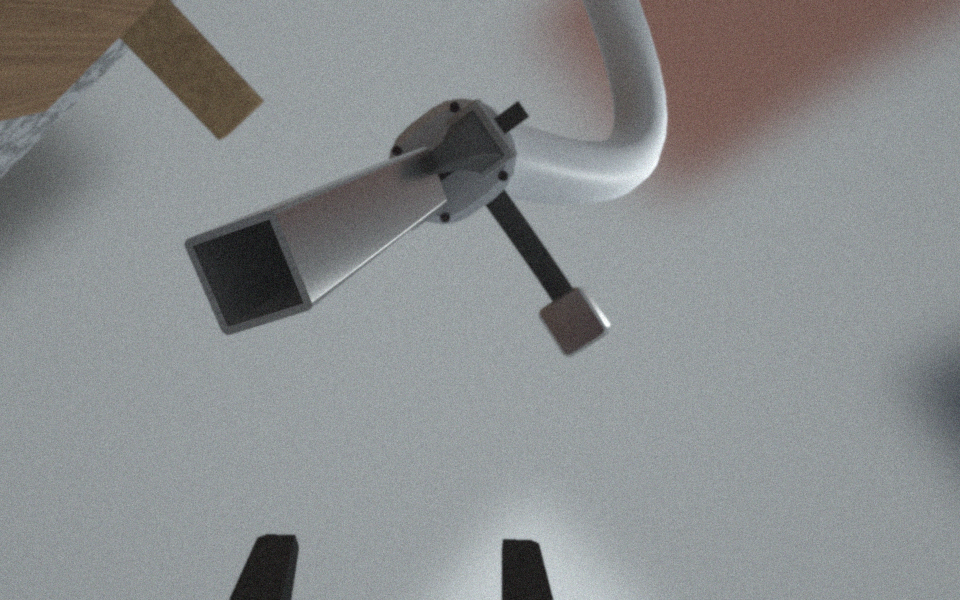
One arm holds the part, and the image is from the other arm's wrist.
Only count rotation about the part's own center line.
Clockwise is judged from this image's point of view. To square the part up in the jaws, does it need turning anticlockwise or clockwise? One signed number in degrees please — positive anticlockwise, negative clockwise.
17

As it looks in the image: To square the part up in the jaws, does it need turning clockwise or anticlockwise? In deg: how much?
anticlockwise, 17°

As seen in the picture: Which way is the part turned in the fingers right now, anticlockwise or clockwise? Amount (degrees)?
clockwise, 17°
